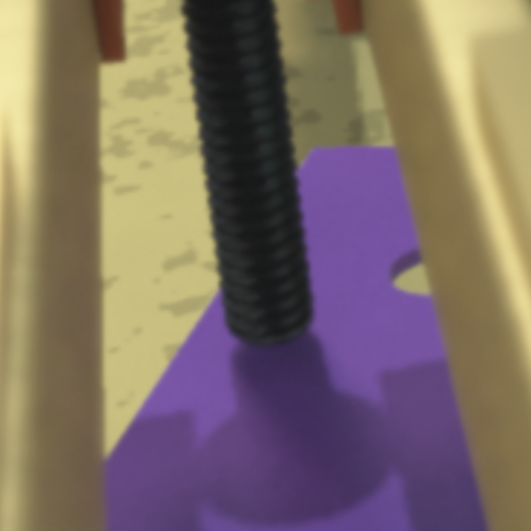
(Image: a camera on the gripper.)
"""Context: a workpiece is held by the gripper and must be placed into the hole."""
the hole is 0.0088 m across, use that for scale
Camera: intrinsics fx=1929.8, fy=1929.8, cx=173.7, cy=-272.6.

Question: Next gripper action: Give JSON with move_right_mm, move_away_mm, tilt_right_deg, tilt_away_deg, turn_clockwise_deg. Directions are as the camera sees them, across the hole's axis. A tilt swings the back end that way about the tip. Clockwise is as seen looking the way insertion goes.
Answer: {"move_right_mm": 15.1, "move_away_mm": 8.0, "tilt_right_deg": -4, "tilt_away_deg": 5, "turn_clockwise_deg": 0}
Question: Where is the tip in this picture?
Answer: [270, 320]
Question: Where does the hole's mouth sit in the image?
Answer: [437, 267]
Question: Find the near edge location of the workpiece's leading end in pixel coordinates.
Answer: [273, 347]
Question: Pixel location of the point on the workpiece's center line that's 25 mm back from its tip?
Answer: [235, 58]
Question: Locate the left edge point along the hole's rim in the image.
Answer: [388, 276]
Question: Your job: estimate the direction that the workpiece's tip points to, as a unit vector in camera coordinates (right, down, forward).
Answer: [0.13, 0.95, 0.30]
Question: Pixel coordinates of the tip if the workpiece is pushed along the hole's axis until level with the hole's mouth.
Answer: [275, 345]
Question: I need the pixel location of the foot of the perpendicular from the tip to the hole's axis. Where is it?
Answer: [432, 244]
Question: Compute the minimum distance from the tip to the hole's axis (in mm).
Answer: 17.1 mm
